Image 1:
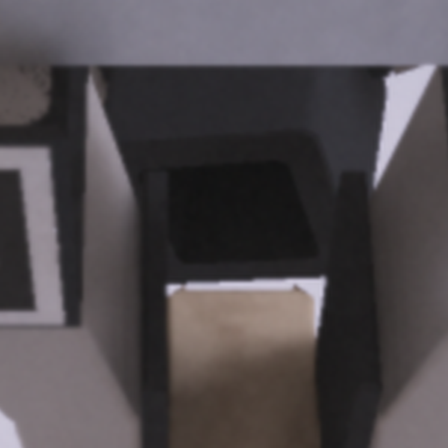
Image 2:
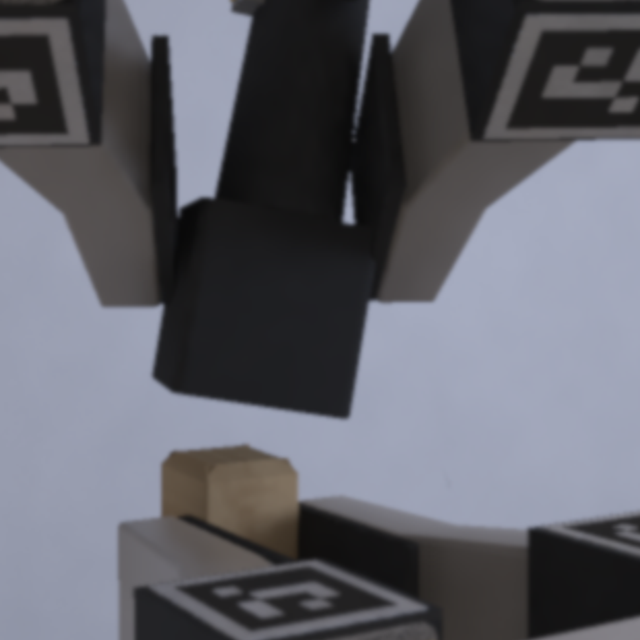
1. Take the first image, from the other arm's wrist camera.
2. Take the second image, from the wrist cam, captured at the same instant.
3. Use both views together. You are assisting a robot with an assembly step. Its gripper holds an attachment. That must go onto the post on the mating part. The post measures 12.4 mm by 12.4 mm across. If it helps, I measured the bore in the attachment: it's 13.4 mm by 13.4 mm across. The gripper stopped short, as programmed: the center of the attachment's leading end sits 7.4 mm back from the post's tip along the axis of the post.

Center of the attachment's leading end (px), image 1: (230,215)
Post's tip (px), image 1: (237,319)
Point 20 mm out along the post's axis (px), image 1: (232,138)
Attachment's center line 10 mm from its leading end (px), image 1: (247,125)
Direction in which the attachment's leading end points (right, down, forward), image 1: [-0.17, 0.89, -0.42]
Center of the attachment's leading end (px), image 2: (245,398)
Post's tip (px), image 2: (228,454)
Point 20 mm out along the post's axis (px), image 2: (230,284)
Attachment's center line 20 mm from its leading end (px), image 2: (274,223)
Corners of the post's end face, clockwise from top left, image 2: (168,450), (247,443), (291,458), (208,467)
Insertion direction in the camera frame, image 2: [-0.01, 1.00, 0.07]
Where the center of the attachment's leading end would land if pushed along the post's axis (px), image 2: (244,462)
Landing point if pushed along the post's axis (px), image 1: (232,285)

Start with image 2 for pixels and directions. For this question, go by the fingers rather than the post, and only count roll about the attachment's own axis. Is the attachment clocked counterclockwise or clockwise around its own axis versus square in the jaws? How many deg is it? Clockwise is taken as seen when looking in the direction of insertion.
9° counterclockwise

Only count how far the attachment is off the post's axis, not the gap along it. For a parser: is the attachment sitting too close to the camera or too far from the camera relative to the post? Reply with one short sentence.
It is too close to the camera.

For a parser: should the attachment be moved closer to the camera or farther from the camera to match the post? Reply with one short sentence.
It should be moved farther from the camera.

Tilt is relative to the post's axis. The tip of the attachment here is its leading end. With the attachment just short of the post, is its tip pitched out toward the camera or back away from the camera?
Out toward the camera

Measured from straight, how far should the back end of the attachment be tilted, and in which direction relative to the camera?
4°, toward the camera

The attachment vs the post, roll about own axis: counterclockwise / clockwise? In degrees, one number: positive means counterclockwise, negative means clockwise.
-18

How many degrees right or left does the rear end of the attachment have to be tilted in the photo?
9° left.
